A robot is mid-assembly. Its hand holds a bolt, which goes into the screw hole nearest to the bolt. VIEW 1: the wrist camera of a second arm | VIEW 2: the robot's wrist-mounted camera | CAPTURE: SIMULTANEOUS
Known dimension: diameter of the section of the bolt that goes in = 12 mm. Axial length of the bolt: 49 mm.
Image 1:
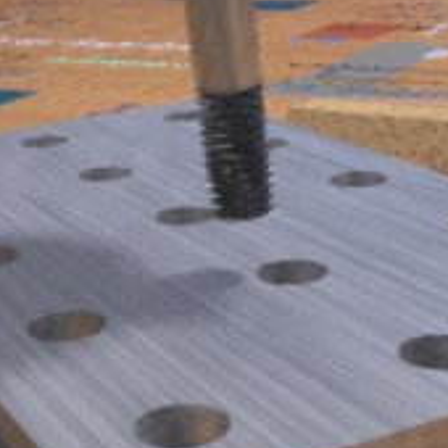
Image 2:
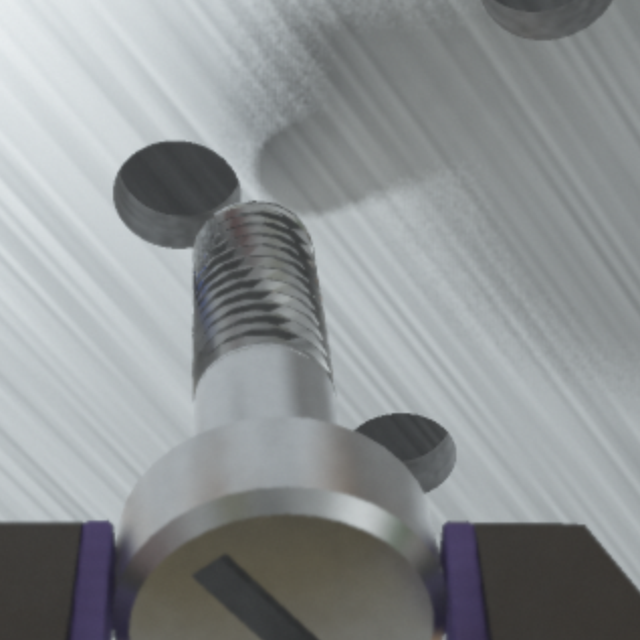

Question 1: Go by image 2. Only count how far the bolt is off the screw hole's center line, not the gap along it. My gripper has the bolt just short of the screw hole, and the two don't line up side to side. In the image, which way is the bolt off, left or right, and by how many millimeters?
Right, 7.9 mm
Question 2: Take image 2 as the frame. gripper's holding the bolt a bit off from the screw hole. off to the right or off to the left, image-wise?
to the right
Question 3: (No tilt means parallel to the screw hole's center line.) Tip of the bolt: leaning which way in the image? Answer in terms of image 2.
Left
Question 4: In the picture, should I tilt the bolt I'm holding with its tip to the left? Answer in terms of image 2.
No
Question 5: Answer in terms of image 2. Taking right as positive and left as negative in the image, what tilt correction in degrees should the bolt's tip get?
3°
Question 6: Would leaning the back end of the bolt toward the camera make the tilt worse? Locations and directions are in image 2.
Yes
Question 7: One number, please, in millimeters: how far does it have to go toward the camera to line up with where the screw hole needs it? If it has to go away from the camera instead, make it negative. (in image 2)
-1.8 mm
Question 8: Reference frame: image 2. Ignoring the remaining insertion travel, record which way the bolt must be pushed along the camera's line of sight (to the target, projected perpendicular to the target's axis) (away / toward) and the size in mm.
Away, 1.8 mm
